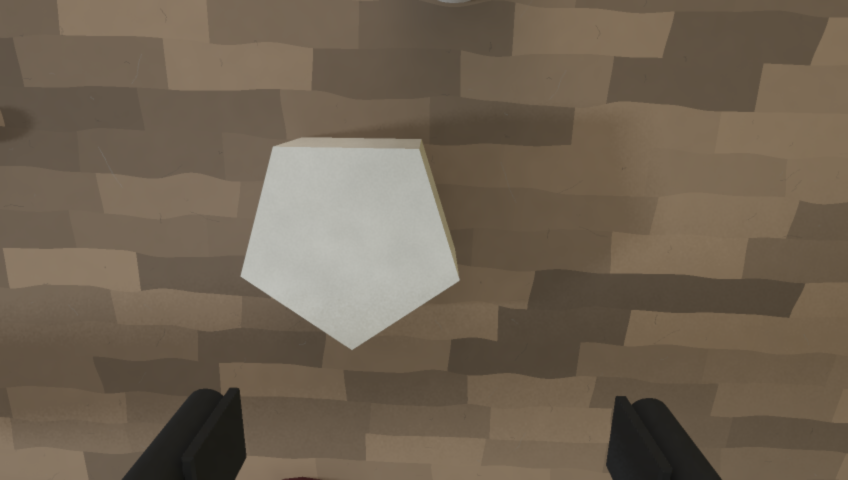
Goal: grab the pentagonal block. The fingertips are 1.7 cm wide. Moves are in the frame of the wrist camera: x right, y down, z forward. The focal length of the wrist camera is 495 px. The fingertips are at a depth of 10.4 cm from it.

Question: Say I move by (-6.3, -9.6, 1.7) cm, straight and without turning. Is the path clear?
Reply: Yes
